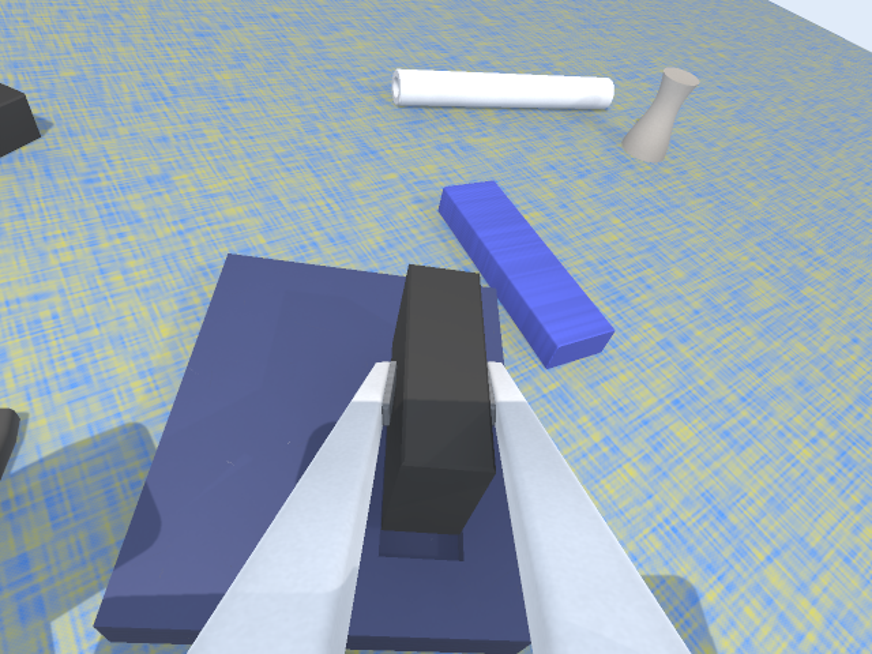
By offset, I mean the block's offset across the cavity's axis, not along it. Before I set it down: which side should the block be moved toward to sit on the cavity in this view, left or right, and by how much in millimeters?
Right, 1.8 millimeters
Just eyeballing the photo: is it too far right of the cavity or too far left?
It's too far left.
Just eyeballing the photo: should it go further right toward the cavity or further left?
It should go further right.
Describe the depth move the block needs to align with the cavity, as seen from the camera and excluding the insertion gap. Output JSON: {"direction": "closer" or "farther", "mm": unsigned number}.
{"direction": "closer", "mm": 2.8}
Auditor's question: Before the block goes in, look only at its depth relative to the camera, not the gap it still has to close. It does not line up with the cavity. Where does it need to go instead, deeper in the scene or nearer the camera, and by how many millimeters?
Nearer the camera, 2.8 mm
